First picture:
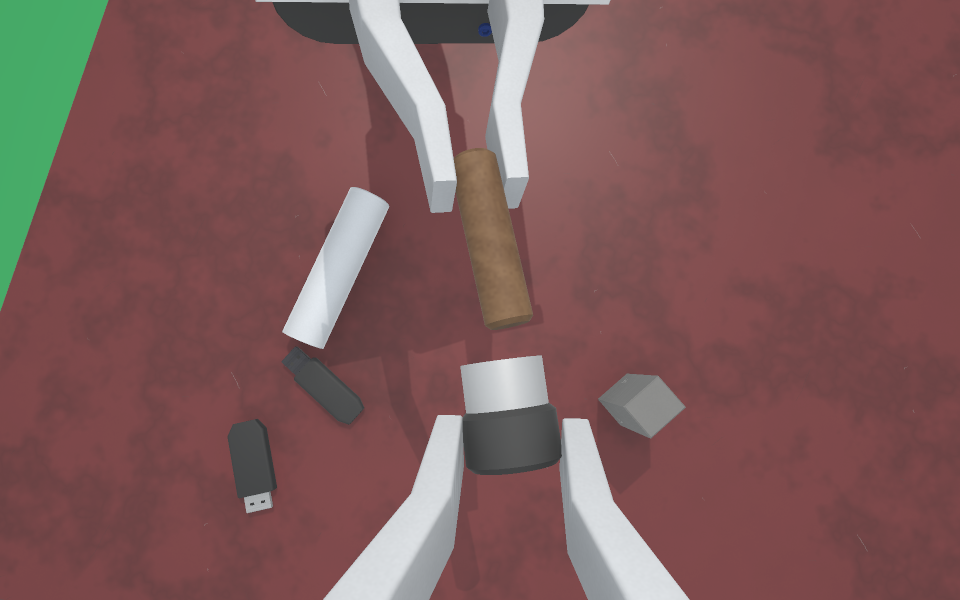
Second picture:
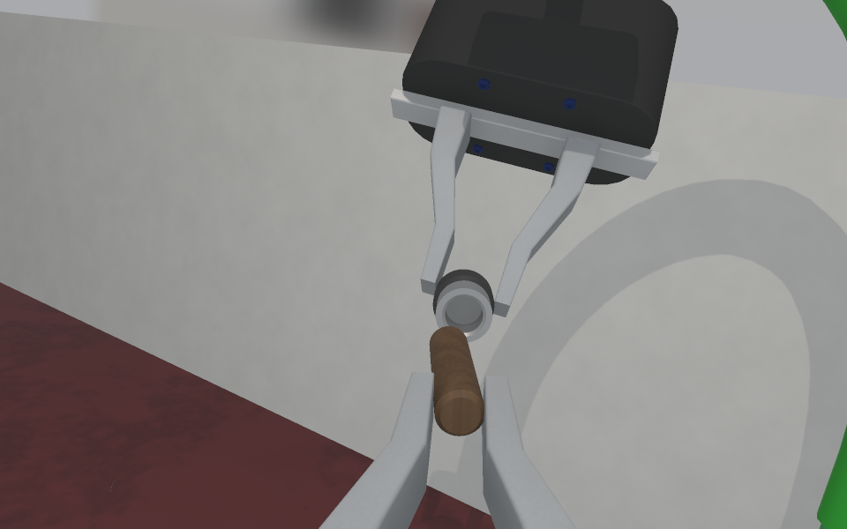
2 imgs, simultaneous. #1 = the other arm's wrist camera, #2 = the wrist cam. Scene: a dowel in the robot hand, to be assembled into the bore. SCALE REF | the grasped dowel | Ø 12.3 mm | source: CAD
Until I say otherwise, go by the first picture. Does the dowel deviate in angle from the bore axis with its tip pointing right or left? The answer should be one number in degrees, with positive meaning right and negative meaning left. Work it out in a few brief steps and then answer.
Tip at (510, 325)
30 mm back along its center line: (484, 211)
If it were straight, that would be at (494, 209)
The difference has a component of 10.1 px left
At about 3.91 px/mm, that's 10.1 / 3.91 = 2.6 mm
Its tail end leans asin(2.6 / 30) = 5° that way, so its tip points right
So: 5

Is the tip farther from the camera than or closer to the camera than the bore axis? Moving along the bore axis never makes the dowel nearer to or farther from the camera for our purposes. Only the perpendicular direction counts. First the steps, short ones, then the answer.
The first picture: tip at (510, 325), bore at (501, 361)
The second picture: tip at (448, 342), bore at (463, 315)
Let g be the gap along the axis, d the offset away from the first picture's camera, and s the offset to the right in the first picture
s ≈ 3.3 mm
In the first picture it looks 8.3 mm out along the axis: 1.0 g - 0.03 d = 8.3
In the second picture it looks 8.5 mm out along the axis: 0.3 g + 0.91 d - 0.28 s = 8.5
Solving: g = 8.5 mm, d = 7.5 mm
So: Farther

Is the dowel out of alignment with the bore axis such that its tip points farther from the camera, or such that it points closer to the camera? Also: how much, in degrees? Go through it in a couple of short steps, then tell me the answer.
Tip at (510, 325)
30 mm back along its center line: (484, 211)
If it were straight, that would be at (494, 209)
The difference has a component of 0.2 px farther from the camera
At about 1.13 px/mm, that's 0.2 / 1.13 = 0.2 mm
Its tail end leans asin(0.2 / 30) = 0° that way
So: 0°
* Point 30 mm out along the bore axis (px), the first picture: (484, 236)
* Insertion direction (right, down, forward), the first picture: [0.13, 0.98, -0.14]
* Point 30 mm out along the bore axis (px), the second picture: (465, 348)
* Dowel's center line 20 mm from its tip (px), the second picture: (452, 369)
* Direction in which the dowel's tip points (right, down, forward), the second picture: [-0.01, -0.23, 0.97]
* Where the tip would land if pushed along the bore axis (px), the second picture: (448, 333)
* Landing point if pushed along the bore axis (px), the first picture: (515, 360)

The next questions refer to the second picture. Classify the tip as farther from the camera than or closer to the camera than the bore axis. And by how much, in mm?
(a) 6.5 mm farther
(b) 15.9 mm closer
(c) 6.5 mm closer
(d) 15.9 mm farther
a

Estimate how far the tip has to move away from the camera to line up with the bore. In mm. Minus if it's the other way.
-6.5
